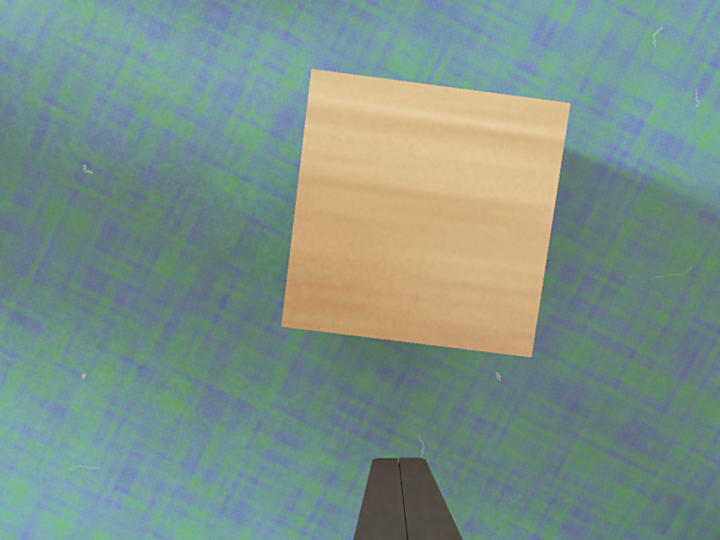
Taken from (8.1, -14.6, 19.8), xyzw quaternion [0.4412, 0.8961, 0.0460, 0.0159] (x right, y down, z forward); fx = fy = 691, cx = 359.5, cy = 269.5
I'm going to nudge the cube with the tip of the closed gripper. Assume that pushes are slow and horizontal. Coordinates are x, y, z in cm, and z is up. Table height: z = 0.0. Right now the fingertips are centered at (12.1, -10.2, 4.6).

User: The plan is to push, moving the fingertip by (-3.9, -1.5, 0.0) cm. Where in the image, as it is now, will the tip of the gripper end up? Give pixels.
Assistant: (455, 289)

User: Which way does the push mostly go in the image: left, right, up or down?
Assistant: up

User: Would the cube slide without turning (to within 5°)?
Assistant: No.

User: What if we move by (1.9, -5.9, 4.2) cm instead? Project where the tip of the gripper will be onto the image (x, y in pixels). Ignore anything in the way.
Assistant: (60, 438)
